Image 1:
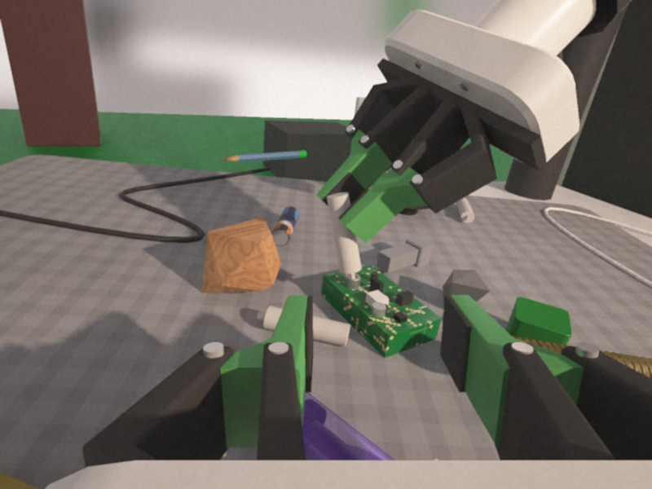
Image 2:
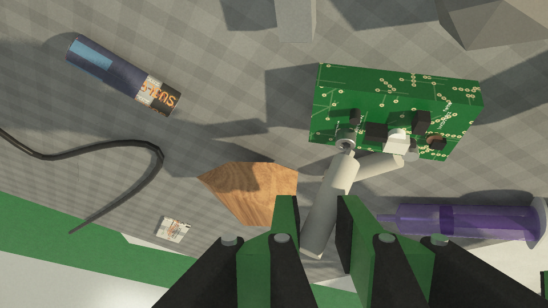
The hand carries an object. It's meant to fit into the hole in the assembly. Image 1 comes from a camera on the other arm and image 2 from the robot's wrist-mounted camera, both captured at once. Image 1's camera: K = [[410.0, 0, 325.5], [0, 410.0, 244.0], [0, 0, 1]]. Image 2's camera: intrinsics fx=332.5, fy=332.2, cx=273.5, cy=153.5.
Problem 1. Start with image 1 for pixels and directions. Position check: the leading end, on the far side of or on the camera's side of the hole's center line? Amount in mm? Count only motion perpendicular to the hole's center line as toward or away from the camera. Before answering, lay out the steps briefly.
Image 1: leading end at [352, 278], hole at [352, 276]
Image 2: leading end at [350, 151], hole at [345, 145]
Let g be the gap along the axis, d the offset away from image 1's camera, and s the offset to the right in image 1
s ≈ -0.2 mm
In image 1 it looks -1.3 mm out along the axis: 0.87 g + 0.49 d = -1.3
In image 2 it looks 2.5 mm out along the axis: 0.79 g - 0.44 d - 0.43 s = 2.5
Solving: g = 0.8 mm, d = -4.1 mm
So: Camera's side, 4.1 mm
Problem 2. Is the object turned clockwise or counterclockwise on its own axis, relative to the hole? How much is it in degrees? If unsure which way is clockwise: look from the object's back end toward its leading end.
Hard to tell from this view: probably between 21° clockwise and 8° counterclockwise. A closer look or another angle would help.
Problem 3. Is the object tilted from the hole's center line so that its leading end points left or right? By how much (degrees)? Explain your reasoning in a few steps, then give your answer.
Leading end at [352, 278]
30 mm back along its center line: [343, 228]
If it were straight, that would be at [359, 230]
The difference has a component of 16.3 px left
At about 1.84 px/mm, that's 16.3 / 1.84 = 8.9 mm
Its back end leans asin(8.9 / 30) = 17° that way, so its leading end points right
So: Right, 17°
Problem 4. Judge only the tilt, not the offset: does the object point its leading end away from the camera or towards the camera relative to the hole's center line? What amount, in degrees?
Towards, 6°
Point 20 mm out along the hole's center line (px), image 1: [357, 245]
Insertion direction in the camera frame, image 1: [-0.10, 0.90, 0.43]
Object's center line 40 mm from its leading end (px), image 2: [315, 232]
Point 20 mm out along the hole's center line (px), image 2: [341, 184]
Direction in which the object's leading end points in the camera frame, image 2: [0.44, -0.82, 0.37]
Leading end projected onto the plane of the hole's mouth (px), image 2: [351, 150]
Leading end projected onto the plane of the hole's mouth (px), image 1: [351, 279]
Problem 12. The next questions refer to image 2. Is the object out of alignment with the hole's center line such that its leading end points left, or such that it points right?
Right
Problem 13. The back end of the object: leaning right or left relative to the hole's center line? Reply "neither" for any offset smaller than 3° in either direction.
Left
